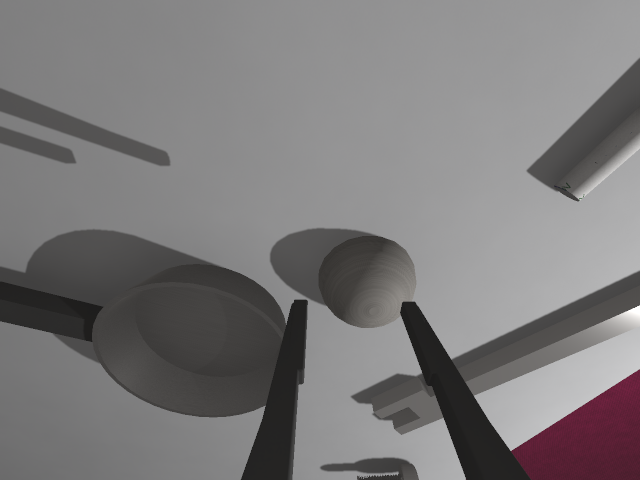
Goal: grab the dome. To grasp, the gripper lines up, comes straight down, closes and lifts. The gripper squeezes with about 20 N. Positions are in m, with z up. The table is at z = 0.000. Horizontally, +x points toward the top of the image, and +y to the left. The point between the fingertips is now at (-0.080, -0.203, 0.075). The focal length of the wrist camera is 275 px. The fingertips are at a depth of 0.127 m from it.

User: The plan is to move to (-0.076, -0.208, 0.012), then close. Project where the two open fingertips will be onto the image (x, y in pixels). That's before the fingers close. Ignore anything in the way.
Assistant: (318, 234) and (383, 235)

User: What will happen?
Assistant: The fingers miss it, and close on air.
